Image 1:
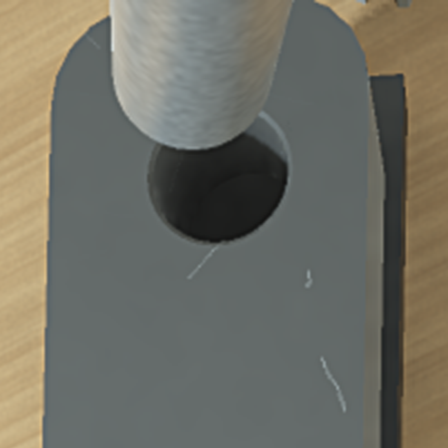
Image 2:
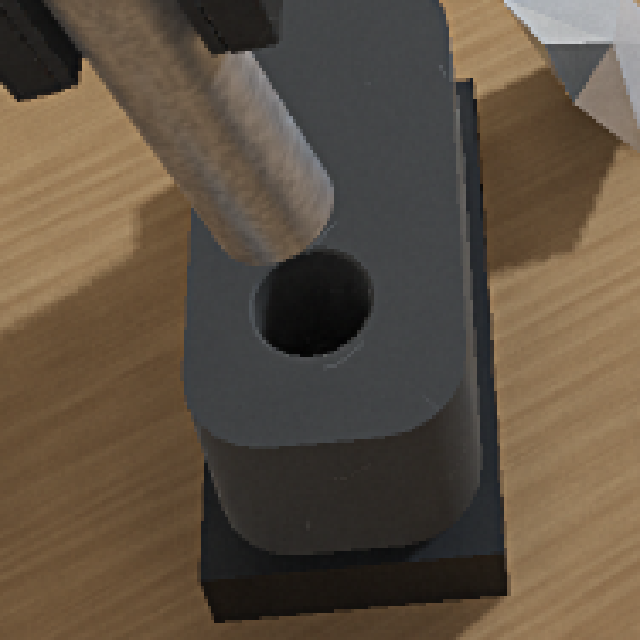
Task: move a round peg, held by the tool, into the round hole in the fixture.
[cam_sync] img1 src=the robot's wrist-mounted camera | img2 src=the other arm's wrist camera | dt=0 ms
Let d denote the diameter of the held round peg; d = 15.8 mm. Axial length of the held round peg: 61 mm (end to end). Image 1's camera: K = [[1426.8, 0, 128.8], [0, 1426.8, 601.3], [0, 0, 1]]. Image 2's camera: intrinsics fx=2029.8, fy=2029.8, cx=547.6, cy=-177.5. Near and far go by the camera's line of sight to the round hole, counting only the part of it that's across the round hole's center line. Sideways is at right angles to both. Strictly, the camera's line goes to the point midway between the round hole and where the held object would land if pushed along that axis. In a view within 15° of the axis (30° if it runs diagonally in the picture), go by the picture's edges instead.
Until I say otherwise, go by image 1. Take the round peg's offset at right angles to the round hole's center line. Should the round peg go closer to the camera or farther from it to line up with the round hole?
Closer

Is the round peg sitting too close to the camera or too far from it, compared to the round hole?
Too far

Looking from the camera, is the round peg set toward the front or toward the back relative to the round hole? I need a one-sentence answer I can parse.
It is set toward the back.

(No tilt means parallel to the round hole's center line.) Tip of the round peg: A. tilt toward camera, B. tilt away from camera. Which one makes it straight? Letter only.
A

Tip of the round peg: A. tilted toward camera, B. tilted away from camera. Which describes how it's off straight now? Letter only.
B

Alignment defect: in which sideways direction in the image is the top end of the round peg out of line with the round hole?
Right

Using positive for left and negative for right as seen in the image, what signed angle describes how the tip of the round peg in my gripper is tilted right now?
11°

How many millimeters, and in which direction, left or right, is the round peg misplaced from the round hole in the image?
1.9 mm, right

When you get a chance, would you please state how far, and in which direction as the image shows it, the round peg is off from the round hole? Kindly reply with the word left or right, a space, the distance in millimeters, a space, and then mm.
right 1.9 mm
